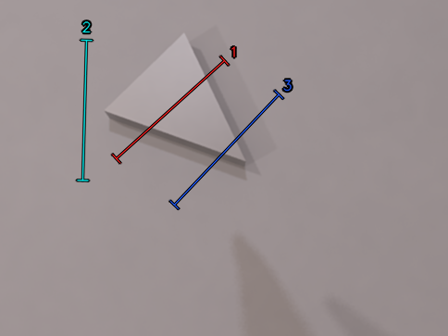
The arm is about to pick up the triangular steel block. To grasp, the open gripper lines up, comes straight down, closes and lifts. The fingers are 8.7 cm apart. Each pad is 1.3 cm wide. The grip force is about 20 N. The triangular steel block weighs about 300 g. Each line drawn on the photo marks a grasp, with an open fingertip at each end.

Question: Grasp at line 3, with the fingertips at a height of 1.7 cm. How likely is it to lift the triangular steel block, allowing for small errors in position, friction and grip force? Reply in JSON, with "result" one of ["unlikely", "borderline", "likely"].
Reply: {"result": "unlikely"}
